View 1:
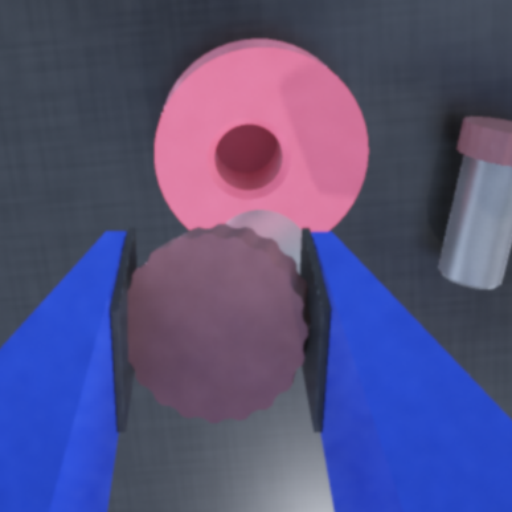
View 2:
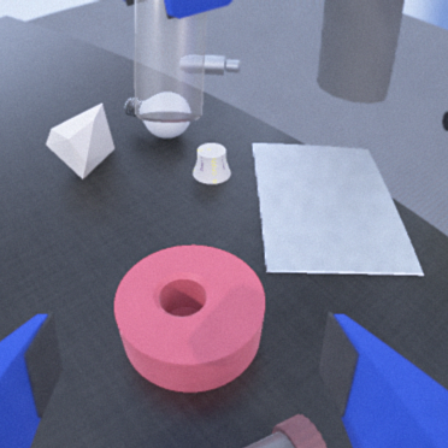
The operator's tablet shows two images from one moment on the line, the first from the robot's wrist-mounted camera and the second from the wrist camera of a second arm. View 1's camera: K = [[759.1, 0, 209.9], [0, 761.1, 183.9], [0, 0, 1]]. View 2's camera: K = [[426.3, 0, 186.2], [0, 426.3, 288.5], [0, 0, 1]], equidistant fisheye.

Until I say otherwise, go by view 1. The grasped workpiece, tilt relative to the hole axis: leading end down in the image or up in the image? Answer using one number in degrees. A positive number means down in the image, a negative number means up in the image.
+12

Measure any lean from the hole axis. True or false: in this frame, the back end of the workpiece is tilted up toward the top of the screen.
True

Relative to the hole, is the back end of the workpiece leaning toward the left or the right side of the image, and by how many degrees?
Toward the left side, 11 degrees

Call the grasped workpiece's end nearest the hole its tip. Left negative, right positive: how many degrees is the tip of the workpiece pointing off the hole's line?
11°

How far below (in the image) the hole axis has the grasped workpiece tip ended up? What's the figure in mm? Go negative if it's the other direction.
-1

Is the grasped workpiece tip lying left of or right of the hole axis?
left

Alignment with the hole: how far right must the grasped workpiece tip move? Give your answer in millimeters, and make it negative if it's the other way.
+1

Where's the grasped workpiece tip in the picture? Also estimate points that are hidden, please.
(261, 259)

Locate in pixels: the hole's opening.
(248, 159)

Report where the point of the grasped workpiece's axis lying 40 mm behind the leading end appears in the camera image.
(220, 316)

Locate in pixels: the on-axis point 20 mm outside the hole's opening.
(252, 180)

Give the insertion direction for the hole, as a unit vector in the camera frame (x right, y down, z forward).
[0.00, -0.28, 0.96]

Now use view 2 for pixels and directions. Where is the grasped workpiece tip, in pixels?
(168, 116)

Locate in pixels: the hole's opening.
(182, 293)

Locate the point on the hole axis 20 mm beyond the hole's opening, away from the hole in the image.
(179, 257)

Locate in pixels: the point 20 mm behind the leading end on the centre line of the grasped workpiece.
(169, 43)

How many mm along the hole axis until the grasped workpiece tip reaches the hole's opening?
73 mm

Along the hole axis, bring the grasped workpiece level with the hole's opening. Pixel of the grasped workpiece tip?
(182, 290)

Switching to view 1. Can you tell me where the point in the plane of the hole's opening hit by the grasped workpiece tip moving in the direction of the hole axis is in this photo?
(244, 156)

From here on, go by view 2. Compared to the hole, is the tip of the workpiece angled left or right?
Left.

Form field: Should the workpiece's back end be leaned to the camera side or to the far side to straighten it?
The back end should be leaned 15° to the camera side.

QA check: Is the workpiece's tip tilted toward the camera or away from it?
The tip is tilted 15° toward the camera.
